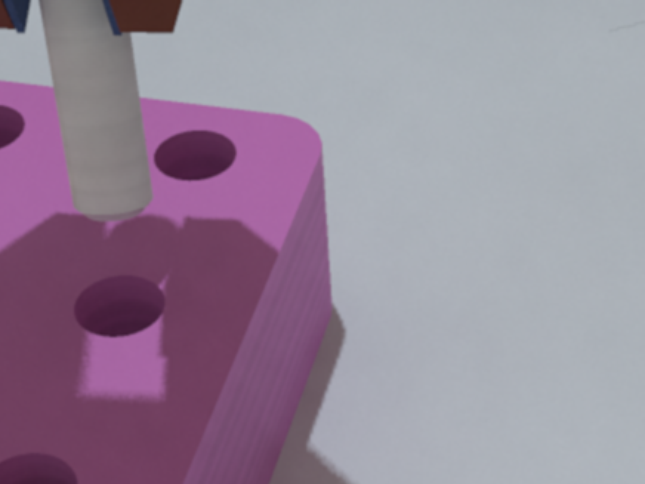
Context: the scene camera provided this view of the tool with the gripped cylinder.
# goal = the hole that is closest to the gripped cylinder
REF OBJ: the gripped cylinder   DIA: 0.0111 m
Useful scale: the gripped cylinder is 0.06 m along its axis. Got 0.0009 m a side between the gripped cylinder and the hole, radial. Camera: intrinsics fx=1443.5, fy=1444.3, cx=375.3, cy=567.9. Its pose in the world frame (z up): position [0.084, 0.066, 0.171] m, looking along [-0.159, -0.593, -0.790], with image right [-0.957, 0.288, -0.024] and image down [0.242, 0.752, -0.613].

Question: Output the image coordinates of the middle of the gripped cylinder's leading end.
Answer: (114, 211)
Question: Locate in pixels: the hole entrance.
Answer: (119, 305)
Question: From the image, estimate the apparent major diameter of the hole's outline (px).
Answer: 92 px
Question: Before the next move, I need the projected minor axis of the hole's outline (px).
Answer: 61 px
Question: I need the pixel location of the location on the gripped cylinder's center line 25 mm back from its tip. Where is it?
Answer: (86, 24)
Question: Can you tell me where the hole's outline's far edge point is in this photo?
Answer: (113, 276)
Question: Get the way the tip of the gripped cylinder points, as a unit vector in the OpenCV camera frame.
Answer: [0.05, 0.83, 0.56]
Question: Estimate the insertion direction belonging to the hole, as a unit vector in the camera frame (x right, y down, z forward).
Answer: [0.02, 0.61, 0.79]
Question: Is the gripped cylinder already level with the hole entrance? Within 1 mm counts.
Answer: No
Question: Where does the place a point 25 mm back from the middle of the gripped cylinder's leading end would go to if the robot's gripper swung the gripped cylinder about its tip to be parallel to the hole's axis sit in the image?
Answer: (81, 50)
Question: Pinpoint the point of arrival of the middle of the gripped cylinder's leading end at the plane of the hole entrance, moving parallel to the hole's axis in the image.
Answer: (125, 263)
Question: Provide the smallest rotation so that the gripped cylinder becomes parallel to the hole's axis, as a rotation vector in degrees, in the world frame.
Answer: [-18, 4, 0]
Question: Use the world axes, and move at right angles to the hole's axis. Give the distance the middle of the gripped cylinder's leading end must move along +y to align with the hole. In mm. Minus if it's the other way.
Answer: 9
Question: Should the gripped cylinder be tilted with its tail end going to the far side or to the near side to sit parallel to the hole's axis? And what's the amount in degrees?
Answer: Near side, 18°
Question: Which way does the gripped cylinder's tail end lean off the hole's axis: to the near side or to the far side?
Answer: Far side
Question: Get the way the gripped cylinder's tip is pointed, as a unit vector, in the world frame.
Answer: [0.07, 0.31, -0.95]
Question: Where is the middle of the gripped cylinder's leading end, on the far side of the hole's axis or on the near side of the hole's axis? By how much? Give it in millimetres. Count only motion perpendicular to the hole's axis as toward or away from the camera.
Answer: Far side, 9 mm
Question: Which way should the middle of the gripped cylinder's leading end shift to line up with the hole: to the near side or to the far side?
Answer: Near side
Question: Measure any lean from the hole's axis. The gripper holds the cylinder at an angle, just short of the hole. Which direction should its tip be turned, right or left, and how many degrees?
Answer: Right, 3 degrees
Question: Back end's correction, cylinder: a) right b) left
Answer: b
